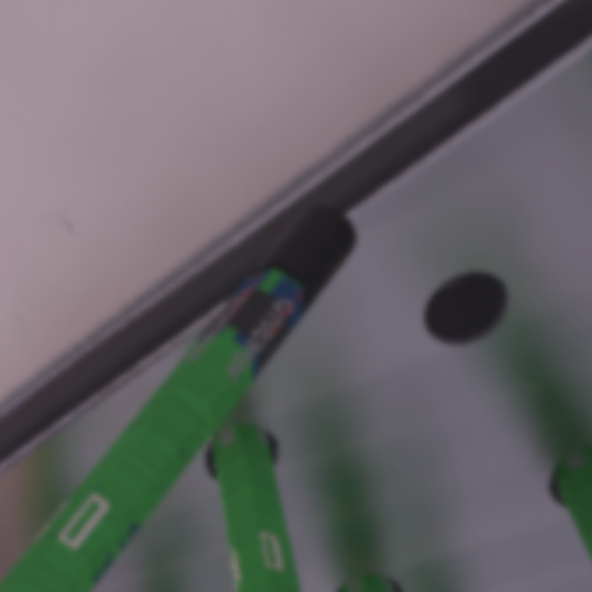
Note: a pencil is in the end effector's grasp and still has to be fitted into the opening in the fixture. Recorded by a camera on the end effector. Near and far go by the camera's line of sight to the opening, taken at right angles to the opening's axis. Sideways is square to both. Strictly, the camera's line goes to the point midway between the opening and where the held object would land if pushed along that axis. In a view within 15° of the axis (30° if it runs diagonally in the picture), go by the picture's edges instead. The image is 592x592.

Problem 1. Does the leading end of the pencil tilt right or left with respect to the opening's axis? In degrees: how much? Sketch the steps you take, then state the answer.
Leading end at (328, 230)
50 mm back along its center line: (110, 505)
If it were straight, that would be at (407, 448)
The difference has a component of 301.8 px left
At about 11.05 px/mm, that's 301.8 / 11.05 = 27.3 mm
Its rear end leans asin(27.3 / 50) = 33° that way, so its leading end points right
So: Right, 33°
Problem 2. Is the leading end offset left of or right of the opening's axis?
Left
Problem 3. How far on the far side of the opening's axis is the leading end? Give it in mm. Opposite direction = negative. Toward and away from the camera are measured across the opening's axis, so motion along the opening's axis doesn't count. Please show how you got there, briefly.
Leading end at (328, 230), opening at (466, 309)
Gap along the axis ≈ 3.5 mm
Pushed straight in, it lands at (324, 218)
Its miss has a component of 144.8 px toward the camera
Scale that way ≈ 7.55 px/mm
Offset = 144.8 / 7.55 = 19.2 mm
So: -19.2
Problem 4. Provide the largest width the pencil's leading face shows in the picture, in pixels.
49 px
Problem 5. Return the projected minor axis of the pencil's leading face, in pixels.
42 px
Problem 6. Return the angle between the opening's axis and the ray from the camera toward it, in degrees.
29°
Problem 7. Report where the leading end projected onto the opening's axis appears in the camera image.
(472, 321)
